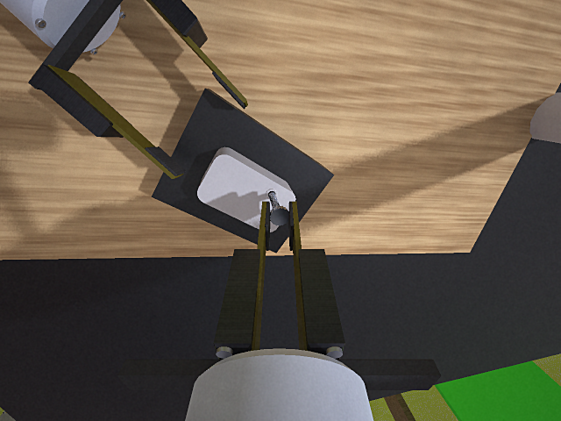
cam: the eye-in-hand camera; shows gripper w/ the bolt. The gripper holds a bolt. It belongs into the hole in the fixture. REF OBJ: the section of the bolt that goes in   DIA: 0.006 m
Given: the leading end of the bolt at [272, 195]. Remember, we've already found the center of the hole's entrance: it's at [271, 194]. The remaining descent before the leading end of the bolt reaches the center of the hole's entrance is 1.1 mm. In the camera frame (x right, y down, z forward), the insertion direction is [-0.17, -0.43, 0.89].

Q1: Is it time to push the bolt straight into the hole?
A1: Yes. It's lined up and straight, so push it straight in.
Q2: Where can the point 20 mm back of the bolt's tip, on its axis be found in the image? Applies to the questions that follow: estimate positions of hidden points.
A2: [275, 205]
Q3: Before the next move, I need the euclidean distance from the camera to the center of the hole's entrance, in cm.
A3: 20.4 cm
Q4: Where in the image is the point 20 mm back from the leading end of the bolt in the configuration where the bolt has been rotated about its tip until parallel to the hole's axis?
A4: [275, 205]
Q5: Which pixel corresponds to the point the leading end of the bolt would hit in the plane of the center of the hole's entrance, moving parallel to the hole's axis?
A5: [271, 194]
